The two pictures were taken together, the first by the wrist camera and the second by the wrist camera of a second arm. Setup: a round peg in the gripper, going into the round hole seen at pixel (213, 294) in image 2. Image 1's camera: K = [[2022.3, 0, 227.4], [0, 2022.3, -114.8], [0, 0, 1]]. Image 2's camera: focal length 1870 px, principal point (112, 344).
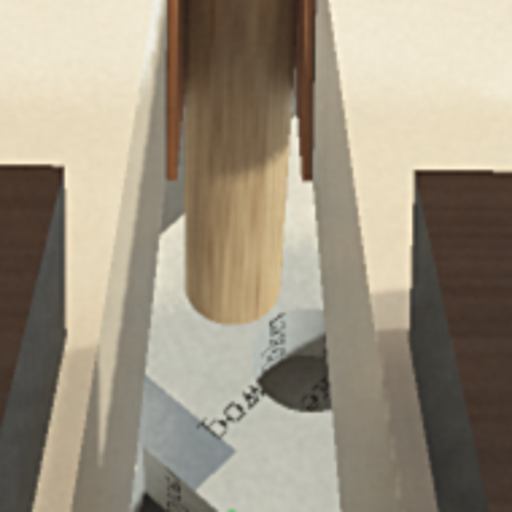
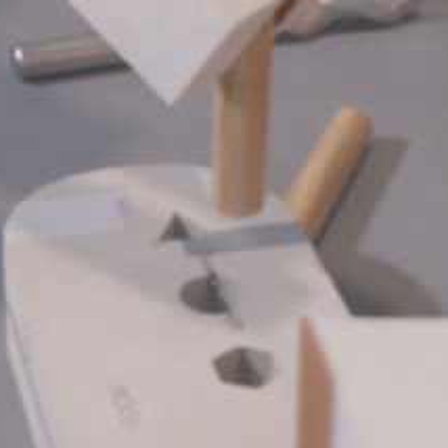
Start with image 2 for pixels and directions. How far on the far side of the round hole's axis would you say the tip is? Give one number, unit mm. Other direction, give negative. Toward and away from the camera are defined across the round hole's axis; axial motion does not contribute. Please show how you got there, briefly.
Image 2: tip at (237, 203), round hole at (213, 294)
Image 1: tip at (232, 283), round hole at (309, 359)
Let g be the gap along the axis, d the offset away from image 2's camera, and s the offset to the right in image 2
s ≈ 2.7 mm
In image 2 it looks 12.7 mm out along the axis: 0.82 g + 0.57 d = 12.7
In image 1 it looks 5.2 mm out along the axis: 0.52 g - 0.49 d + 0.7 s = 5.2
Solving: g = 11.6 mm, d = 5.6 mm
Answer: 5.6
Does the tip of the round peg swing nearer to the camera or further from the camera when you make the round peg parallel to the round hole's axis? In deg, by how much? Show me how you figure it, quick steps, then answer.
Tip at (237, 203)
20 mm back along its center line: (243, 73)
If it were straight, that would be at (244, 72)
The difference has a component of 0.8 px nearer to the camera
At about 3.61 px/mm, that's 0.8 / 3.61 = 0.2 mm
Its top leans asin(0.2 / 20) = 1° that way, so its tip points further from the camera
Answer: Nearer, 1 deg
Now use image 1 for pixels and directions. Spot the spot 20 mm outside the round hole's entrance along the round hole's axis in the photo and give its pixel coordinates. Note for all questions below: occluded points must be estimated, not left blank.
(318, 212)
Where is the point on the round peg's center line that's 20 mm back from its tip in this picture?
(237, 119)
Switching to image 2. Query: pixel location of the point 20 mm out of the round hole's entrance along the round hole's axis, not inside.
(218, 169)
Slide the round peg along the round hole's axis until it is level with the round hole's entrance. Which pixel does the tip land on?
(234, 273)
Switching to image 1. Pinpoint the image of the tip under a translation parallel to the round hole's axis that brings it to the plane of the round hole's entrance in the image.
(231, 364)
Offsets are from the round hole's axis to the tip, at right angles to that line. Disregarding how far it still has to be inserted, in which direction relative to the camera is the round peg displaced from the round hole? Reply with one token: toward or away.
toward
